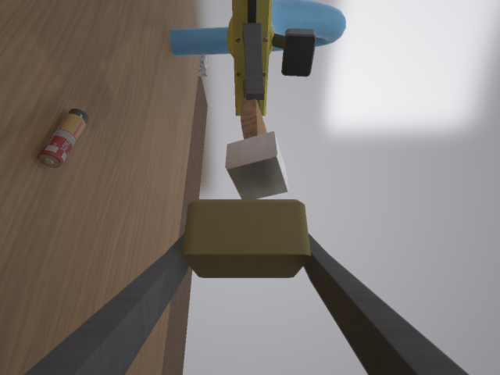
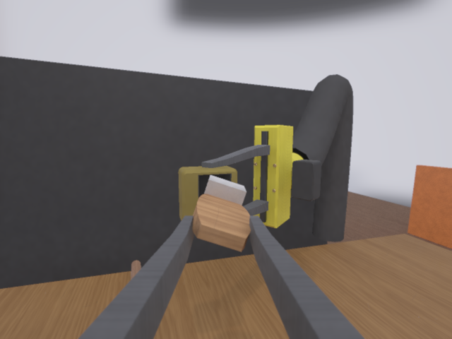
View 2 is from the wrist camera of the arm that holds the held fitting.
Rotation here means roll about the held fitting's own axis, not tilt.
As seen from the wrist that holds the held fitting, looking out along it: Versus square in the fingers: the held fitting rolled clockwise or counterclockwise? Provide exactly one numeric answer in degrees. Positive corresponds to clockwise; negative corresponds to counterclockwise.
+18

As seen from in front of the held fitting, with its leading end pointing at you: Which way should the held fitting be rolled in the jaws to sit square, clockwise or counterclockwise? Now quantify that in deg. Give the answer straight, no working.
18° clockwise

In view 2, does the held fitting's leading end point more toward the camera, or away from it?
away
